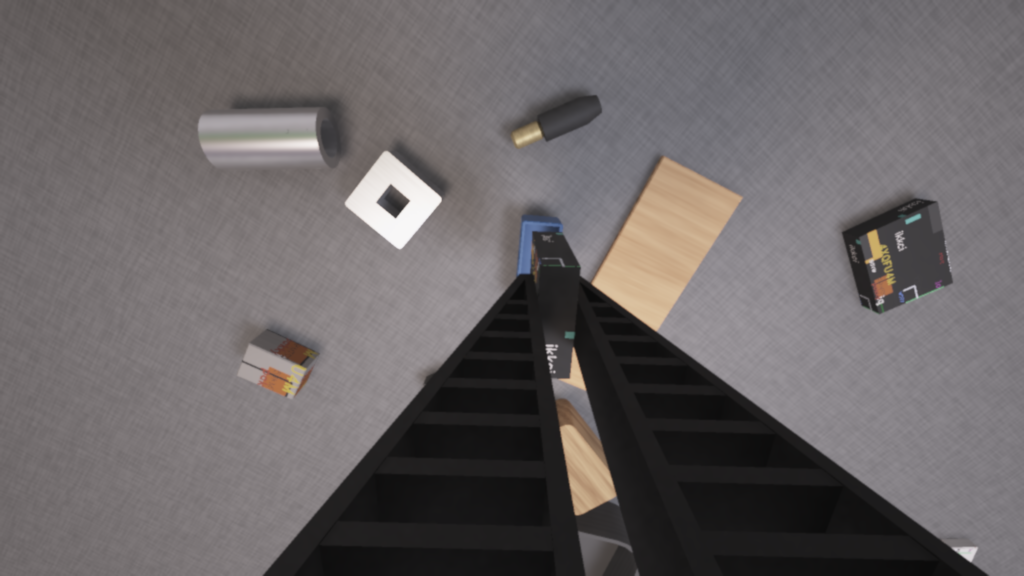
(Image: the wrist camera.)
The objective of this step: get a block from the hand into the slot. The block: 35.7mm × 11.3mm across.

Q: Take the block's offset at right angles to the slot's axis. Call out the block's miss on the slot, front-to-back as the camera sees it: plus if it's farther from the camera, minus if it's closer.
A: -6.5 mm

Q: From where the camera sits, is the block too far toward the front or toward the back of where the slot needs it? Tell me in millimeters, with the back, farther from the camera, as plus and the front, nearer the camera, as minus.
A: -6.5 mm

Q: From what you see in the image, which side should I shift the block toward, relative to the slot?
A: The left

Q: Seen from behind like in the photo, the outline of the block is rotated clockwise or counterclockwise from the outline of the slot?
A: counterclockwise
